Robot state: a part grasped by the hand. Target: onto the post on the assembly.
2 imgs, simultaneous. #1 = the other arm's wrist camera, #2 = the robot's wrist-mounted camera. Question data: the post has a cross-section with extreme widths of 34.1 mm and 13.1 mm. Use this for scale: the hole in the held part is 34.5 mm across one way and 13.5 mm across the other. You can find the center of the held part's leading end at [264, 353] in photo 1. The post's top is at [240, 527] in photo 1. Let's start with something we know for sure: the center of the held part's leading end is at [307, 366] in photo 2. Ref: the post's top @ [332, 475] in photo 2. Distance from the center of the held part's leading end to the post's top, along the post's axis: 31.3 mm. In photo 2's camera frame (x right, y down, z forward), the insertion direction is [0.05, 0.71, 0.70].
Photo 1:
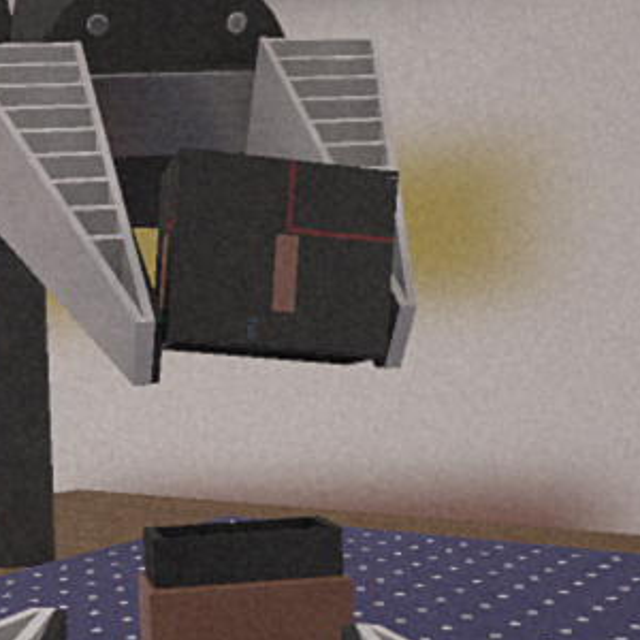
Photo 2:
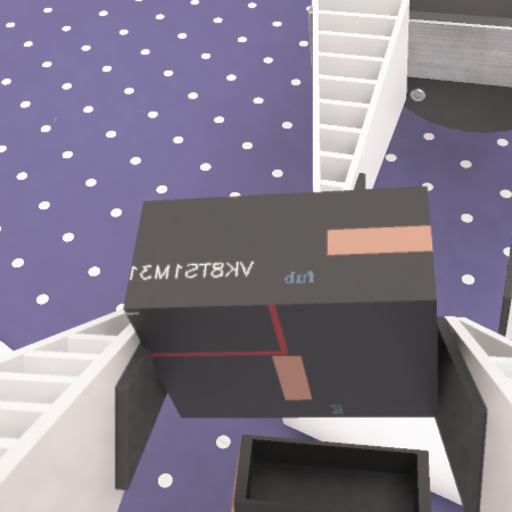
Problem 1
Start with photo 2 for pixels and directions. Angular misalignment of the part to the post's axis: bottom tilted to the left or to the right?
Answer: right
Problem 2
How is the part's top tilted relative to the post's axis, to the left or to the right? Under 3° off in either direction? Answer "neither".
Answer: left
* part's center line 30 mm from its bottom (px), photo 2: [279, 255]
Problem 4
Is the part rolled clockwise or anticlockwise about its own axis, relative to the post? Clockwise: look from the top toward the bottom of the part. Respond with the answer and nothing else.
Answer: anticlockwise
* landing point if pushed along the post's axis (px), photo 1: [269, 527]
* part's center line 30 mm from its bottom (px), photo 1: [275, 184]
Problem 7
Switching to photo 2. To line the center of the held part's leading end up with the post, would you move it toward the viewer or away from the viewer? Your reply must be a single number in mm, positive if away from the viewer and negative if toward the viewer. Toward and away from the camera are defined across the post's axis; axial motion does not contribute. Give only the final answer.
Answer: -2.1
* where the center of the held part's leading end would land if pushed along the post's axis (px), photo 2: [305, 462]
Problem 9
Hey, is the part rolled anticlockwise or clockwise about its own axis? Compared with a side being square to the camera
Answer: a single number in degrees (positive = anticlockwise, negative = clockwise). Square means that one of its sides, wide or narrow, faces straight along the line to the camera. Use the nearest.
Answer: -14
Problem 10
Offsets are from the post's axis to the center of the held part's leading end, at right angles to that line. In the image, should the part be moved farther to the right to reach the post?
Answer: Yes
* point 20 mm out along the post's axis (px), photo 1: [236, 417]
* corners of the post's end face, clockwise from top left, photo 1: [142, 527], [319, 515], [342, 527], [152, 540]
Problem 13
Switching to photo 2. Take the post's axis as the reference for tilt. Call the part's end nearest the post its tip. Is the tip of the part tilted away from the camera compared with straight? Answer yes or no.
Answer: yes
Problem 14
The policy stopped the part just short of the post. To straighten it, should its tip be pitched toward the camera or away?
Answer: Its tip should be pitched toward the camera.
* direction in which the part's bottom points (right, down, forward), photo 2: [0.19, 0.64, 0.74]
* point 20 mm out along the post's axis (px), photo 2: [336, 418]
